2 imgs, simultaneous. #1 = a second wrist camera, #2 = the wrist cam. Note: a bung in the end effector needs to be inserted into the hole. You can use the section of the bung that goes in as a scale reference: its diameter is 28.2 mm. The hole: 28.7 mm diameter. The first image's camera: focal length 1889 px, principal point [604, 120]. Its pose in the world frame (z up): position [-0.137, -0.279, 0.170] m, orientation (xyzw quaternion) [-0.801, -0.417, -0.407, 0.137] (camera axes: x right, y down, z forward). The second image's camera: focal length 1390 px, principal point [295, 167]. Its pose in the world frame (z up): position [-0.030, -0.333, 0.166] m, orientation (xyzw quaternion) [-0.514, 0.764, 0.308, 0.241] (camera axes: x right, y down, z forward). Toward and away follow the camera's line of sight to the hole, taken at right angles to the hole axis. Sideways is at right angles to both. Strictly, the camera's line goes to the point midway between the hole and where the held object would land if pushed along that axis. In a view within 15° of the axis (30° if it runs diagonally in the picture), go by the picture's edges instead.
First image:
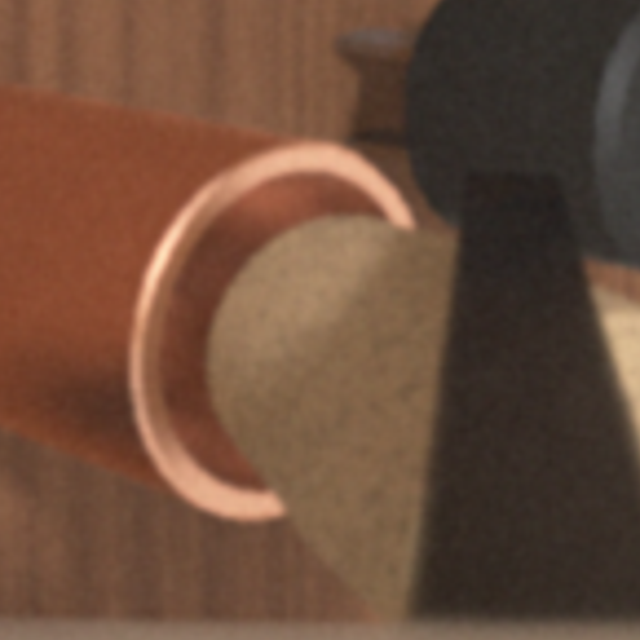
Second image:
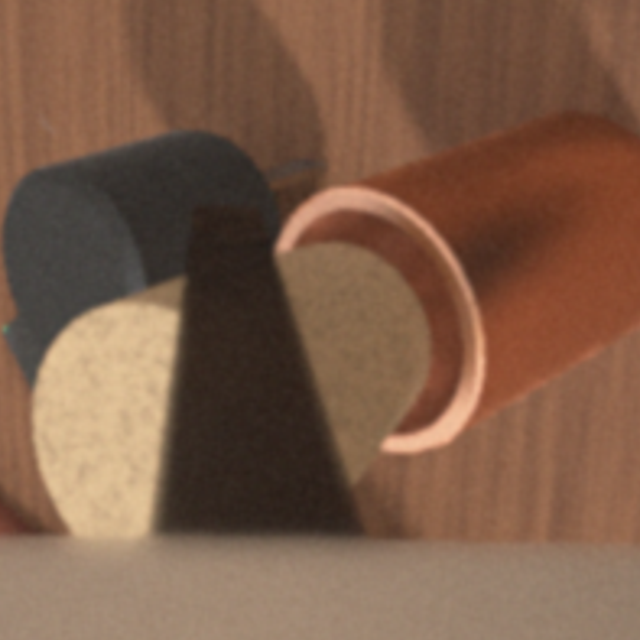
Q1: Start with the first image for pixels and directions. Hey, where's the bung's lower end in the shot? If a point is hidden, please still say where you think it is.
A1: [329, 342]
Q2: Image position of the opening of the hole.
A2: [293, 331]
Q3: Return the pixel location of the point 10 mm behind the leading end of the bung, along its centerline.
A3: [388, 381]
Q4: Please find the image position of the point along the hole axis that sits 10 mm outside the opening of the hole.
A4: [372, 354]
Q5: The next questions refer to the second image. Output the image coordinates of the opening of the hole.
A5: [368, 323]
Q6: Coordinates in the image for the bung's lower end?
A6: [342, 336]
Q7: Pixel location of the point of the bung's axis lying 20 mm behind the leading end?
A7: [255, 392]
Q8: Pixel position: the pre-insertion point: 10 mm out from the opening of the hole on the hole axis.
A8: [312, 349]
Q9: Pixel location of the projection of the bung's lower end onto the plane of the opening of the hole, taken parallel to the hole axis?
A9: [369, 323]
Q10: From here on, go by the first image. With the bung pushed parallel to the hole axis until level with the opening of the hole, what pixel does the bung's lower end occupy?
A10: [292, 331]
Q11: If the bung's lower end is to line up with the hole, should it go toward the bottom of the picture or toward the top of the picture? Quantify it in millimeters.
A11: Up, 0.1 mm
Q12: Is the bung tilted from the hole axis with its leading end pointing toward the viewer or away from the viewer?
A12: Away
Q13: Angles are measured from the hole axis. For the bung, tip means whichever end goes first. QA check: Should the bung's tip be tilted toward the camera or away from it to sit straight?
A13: The tip should be tilted 10° toward the camera.
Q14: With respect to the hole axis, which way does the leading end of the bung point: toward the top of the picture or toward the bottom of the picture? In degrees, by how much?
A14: Up, 10°
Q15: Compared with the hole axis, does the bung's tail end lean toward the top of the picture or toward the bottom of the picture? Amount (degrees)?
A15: Down, 10°
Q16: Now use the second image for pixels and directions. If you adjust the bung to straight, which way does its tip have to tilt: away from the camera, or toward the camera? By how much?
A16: Toward the camera, 14 degrees
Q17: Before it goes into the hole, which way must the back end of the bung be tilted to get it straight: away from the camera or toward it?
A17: The back end must be tilted 14° away from the camera.
